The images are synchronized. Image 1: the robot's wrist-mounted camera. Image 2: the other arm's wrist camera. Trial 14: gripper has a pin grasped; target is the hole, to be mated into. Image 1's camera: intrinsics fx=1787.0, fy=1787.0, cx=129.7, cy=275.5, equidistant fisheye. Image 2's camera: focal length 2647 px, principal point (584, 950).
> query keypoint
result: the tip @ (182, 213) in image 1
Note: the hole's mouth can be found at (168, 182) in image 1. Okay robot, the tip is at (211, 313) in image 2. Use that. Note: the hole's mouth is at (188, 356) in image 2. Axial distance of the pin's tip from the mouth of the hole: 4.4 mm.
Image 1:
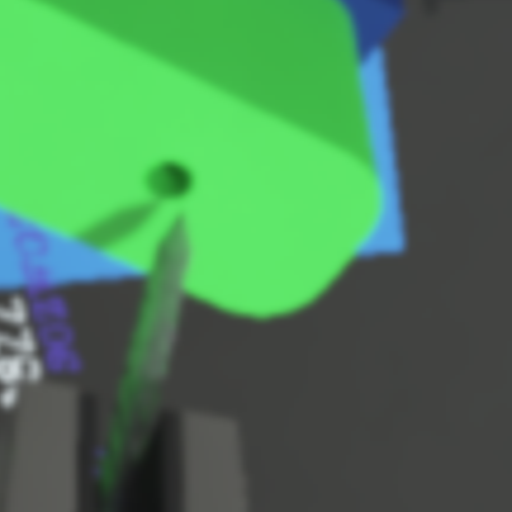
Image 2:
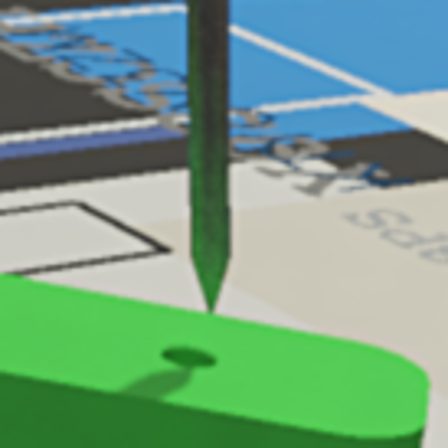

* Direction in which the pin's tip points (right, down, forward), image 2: [-0.08, 0.75, 0.66]
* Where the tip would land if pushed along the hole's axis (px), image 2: (205, 358)
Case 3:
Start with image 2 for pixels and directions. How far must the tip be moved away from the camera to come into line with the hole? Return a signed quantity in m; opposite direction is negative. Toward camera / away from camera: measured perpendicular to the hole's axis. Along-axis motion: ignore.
-0.0001
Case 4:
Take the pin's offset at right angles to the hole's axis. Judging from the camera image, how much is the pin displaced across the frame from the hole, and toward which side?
1.5 mm toward the right
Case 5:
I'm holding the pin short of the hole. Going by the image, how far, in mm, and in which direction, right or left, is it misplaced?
1.5 mm, right
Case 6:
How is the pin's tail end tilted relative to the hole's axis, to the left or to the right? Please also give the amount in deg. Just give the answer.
Left, 7.3°
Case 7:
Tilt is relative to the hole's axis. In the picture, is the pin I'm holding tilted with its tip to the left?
No
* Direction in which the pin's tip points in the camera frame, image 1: [0.18, -0.70, 0.69]
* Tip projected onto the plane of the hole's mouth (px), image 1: (181, 186)
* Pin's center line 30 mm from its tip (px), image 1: (129, 433)
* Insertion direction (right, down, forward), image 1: [0.00, -0.66, 0.75]
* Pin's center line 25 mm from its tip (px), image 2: (208, 47)
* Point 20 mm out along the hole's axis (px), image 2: (216, 142)
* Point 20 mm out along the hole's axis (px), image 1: (171, 309)
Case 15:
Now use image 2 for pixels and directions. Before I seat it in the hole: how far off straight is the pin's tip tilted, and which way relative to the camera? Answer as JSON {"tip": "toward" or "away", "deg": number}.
{"tip": "away", "deg": 8.7}
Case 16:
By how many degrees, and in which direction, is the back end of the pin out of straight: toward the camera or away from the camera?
8.7°, toward the camera
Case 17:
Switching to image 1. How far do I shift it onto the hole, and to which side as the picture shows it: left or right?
1.4 mm to the left
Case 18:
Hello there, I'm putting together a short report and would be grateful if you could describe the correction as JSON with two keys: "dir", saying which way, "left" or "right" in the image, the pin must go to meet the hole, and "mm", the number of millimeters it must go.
{"dir": "left", "mm": 1.4}
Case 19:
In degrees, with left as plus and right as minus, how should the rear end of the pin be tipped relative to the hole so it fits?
-10.6°
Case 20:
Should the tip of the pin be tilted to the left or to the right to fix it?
The tip should be tilted to the left.
